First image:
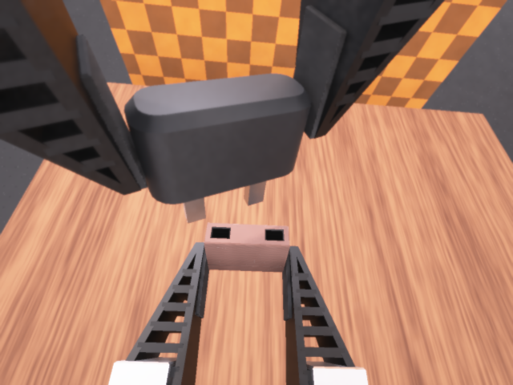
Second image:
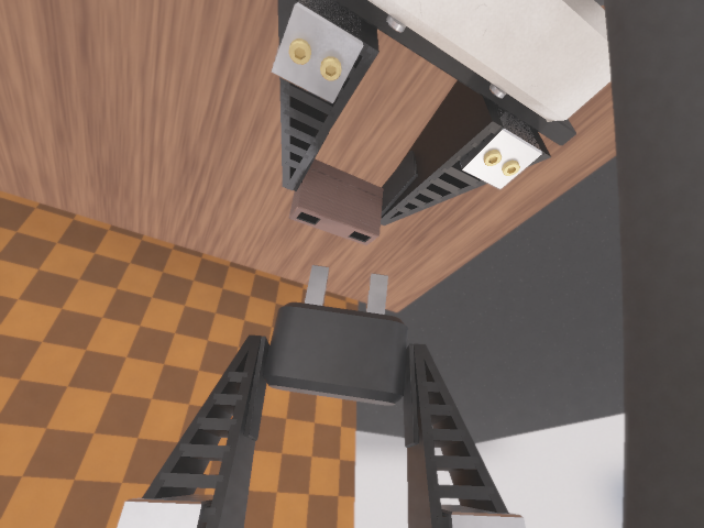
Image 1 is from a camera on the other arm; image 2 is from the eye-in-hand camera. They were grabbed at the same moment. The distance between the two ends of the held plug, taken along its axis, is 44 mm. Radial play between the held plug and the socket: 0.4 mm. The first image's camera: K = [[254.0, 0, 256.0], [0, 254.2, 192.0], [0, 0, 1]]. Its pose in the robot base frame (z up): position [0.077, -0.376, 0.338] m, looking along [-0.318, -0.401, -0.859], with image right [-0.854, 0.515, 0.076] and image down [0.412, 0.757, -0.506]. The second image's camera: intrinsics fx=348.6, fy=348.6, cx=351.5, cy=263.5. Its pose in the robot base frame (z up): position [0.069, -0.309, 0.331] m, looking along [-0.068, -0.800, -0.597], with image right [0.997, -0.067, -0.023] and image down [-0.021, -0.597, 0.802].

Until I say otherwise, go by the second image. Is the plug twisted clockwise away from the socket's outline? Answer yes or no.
No
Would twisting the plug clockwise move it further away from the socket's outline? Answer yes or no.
No
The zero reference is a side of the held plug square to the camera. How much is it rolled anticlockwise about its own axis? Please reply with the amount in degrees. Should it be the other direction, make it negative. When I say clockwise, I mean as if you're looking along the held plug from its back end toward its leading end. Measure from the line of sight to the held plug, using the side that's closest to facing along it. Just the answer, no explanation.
1
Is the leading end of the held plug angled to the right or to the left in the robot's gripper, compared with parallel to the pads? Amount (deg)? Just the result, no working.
5° right
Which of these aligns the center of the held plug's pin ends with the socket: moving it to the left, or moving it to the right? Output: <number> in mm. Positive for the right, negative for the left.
-8
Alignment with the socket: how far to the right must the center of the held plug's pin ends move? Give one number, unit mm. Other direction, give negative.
-8
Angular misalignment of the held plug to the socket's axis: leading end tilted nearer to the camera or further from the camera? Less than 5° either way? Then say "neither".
neither
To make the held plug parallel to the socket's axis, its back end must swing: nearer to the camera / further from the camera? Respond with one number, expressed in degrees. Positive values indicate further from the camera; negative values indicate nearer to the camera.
1
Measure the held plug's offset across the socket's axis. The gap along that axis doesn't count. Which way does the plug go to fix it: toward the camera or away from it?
Toward the camera, 3 mm.
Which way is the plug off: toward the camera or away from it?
Away from the camera, 3 mm.
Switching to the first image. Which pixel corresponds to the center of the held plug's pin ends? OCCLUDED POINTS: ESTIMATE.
[225, 208]
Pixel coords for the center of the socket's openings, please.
[247, 233]
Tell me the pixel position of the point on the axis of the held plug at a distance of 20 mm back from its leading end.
[225, 167]
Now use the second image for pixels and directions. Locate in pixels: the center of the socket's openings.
[334, 228]
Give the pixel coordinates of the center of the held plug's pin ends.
[350, 271]
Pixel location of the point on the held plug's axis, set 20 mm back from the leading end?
[342, 323]
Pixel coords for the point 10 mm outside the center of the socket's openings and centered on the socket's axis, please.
[331, 251]
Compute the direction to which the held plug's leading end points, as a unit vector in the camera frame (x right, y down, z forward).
[0.13, -0.89, 0.44]
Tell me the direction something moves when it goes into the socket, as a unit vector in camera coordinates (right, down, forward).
[0.10, -0.90, 0.42]
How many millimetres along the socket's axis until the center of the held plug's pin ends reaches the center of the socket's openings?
16 mm
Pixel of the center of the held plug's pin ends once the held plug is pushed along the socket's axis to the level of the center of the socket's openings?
[354, 234]
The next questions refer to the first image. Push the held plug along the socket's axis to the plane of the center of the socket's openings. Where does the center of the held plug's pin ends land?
[227, 233]
